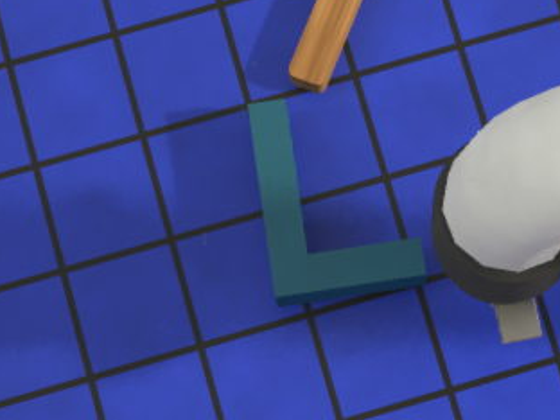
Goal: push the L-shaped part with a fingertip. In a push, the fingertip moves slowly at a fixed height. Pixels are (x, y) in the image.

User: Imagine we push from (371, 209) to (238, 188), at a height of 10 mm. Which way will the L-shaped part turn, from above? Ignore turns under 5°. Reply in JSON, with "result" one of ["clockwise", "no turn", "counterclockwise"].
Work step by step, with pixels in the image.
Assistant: In the image, it goes mostly left.
The center of mass is at (312, 227).
The push's line passes above the center of mass.
Pushing left, above the center of mass, turns it counterclockwise.
Answer: {"result": "counterclockwise"}
